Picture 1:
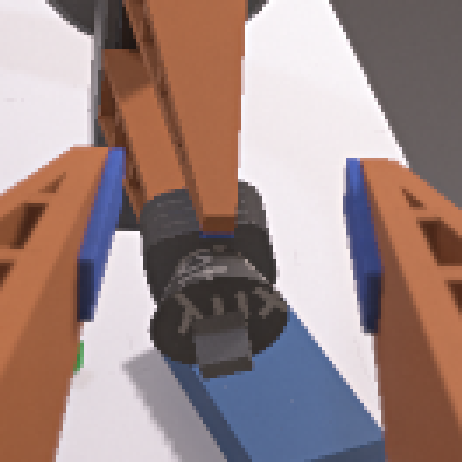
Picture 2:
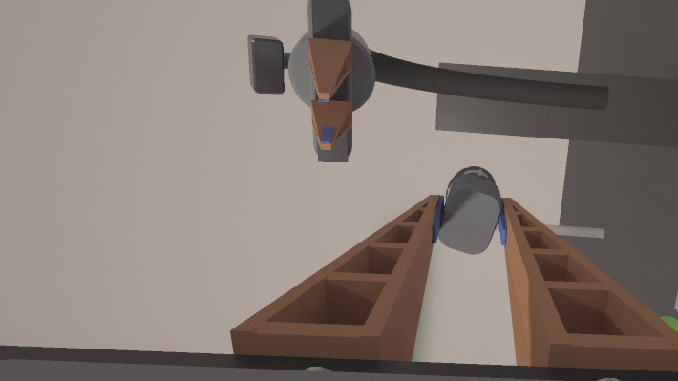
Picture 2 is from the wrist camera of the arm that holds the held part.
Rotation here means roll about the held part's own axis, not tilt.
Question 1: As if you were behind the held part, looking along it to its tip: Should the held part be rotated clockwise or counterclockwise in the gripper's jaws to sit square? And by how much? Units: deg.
counterclockwise, 17°

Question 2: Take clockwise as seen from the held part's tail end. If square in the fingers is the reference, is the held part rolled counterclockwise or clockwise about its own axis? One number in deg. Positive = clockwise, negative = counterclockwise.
+17

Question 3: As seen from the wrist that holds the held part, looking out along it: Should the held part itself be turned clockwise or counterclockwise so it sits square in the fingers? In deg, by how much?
counterclockwise, 17°

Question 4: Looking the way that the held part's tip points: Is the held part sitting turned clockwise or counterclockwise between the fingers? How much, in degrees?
clockwise, 17°
